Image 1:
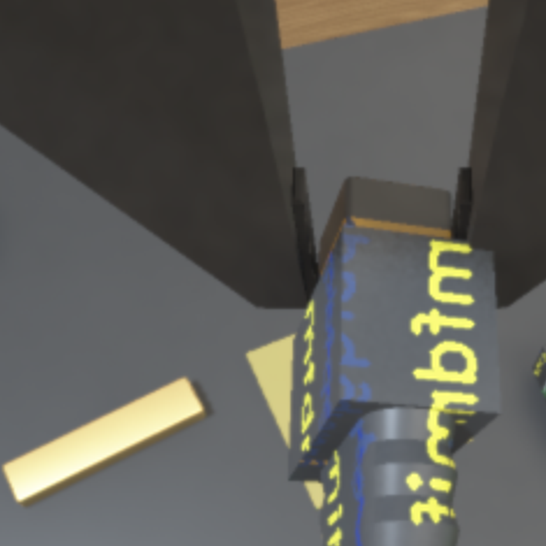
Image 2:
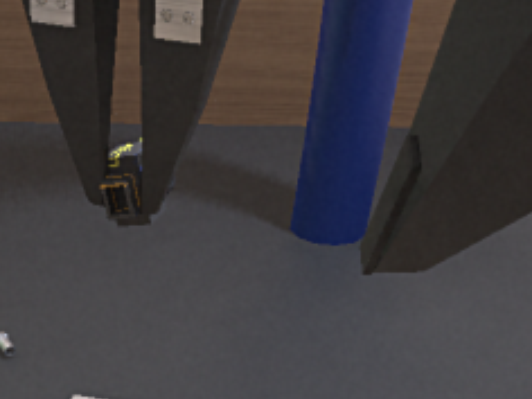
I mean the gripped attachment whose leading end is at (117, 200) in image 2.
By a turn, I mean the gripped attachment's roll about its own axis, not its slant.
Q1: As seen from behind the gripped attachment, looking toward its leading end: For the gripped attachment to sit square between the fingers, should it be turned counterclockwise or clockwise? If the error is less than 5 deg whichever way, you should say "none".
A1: Counterclockwise

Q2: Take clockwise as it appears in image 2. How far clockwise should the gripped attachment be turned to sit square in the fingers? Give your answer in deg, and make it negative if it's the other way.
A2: 15
